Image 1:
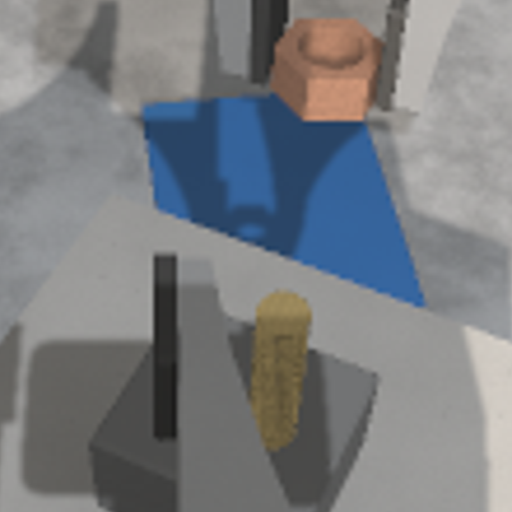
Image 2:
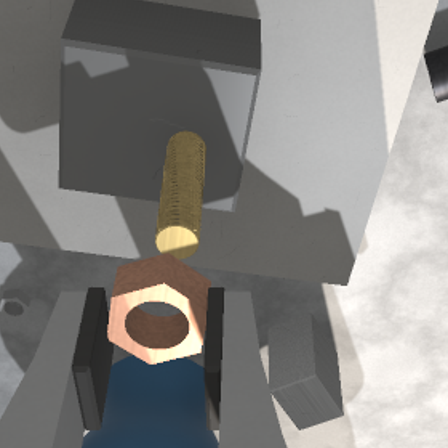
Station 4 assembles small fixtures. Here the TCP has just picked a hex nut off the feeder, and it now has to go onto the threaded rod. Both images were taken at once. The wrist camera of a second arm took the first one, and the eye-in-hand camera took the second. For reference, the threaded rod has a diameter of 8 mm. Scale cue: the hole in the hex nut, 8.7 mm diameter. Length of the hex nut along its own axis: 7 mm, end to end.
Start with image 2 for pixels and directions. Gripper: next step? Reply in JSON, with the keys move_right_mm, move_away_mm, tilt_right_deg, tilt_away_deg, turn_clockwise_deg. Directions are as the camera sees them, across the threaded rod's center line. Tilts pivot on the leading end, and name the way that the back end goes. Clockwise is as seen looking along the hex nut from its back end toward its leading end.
{"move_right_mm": 1.6, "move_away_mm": 14.0, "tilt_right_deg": 0, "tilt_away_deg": 2, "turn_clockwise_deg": 0}
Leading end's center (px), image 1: (327, 89)
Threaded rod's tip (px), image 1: (284, 311)
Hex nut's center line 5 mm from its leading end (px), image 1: (330, 59)
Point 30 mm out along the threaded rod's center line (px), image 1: (299, 157)
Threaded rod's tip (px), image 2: (177, 243)
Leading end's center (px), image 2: (161, 293)
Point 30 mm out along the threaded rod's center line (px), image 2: (164, 367)
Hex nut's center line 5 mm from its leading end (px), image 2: (158, 316)
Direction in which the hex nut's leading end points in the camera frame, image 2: [0.00, -0.66, 0.75]
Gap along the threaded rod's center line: 29.2 mm
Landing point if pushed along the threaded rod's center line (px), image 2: (175, 174)
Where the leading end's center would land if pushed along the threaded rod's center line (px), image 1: (310, 240)
